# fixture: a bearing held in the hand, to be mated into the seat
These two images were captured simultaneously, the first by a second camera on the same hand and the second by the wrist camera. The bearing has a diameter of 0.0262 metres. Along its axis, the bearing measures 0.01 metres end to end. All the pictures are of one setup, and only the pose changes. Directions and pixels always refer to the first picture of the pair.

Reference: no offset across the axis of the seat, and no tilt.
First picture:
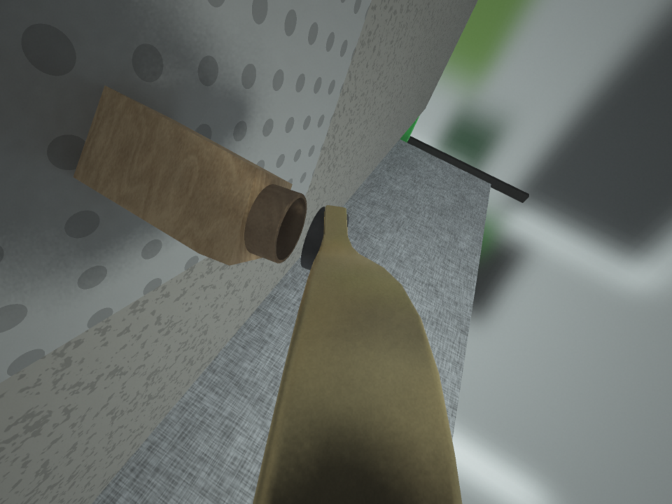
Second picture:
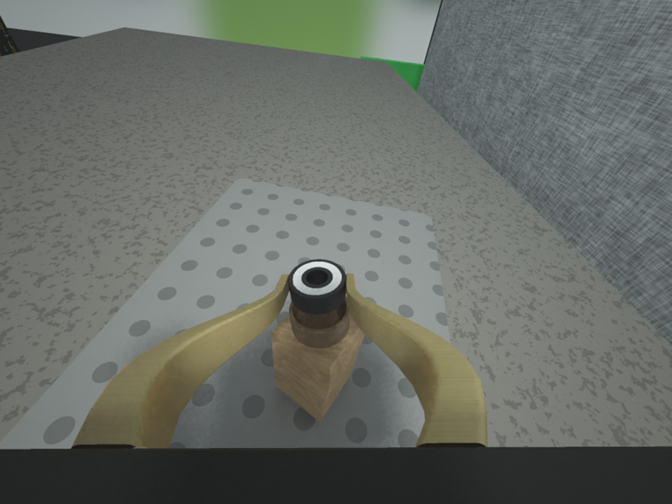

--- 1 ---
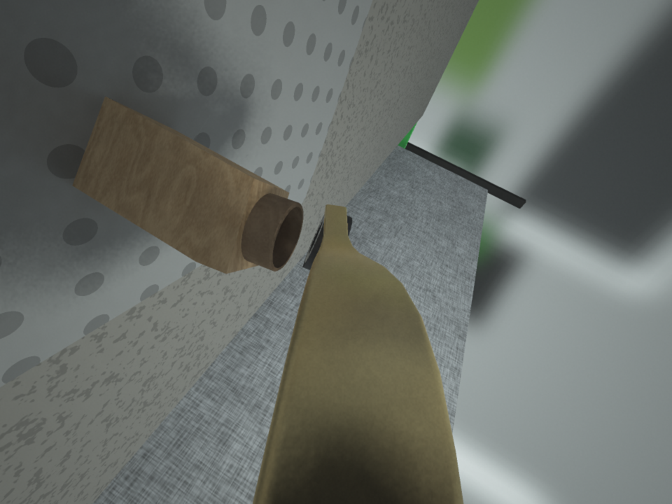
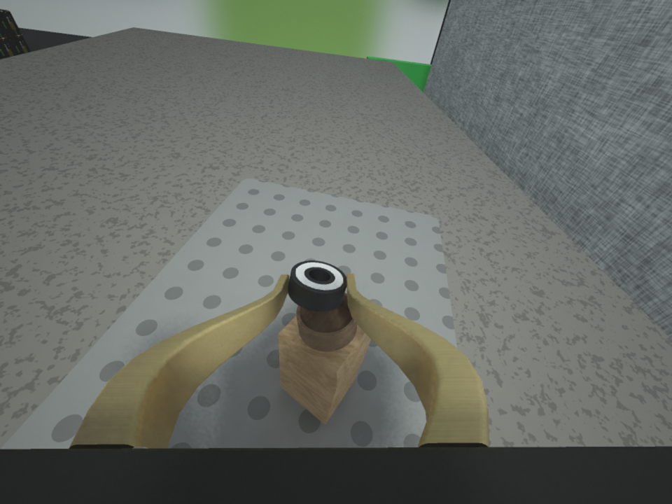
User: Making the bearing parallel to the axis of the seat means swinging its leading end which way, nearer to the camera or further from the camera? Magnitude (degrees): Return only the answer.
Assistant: 17° further
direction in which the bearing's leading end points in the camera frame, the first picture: [-0.91, -0.39, -0.15]
